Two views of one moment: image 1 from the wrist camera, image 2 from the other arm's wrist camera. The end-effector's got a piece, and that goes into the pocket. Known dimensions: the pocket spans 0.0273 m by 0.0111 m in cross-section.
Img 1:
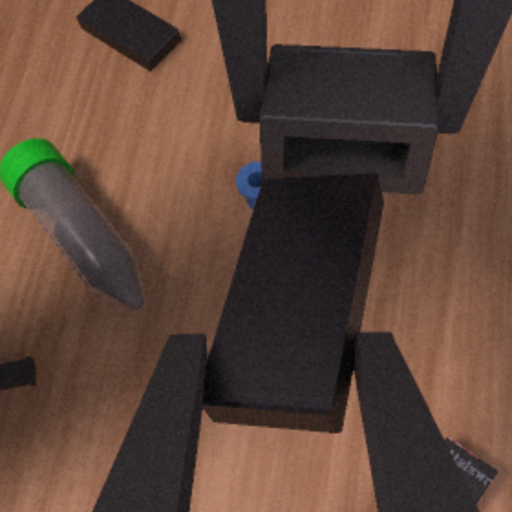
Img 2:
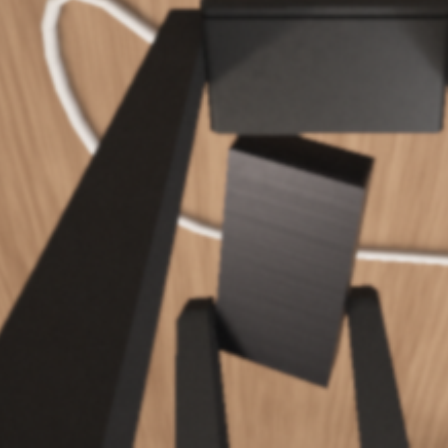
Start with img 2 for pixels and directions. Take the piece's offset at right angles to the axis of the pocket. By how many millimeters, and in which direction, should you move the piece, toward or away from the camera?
2 mm away from the camera
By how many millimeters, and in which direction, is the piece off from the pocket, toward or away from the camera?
2 mm toward the camera
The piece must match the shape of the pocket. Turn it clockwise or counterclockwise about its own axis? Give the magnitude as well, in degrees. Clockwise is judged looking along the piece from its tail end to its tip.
16° clockwise
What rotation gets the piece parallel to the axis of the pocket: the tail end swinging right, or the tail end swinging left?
right
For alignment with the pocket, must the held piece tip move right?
yes
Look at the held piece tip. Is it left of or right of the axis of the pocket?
left
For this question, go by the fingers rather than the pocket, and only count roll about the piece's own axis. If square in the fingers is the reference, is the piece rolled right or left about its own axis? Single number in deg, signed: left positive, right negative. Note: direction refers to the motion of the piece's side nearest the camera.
16
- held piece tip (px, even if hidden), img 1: [323, 187]
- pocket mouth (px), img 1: [344, 158]
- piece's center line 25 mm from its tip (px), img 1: [300, 283]
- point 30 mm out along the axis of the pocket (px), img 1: [337, 267]
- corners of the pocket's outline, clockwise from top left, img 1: [283, 136], [410, 143], [403, 179], [283, 171]
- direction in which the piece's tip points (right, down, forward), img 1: [0.23, -0.83, 0.51]
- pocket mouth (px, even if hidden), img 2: [326, 94]
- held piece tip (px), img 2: [302, 150]
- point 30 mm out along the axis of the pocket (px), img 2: [326, 224]
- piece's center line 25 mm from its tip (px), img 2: [289, 252]
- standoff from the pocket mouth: 11 mm
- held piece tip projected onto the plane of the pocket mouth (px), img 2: [301, 101]
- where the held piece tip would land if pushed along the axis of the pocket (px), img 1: [326, 151]
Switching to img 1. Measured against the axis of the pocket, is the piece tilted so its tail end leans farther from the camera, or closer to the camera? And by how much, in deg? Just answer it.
0°
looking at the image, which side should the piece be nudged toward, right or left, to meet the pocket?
right
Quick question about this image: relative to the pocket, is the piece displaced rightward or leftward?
It's displaced leftward.
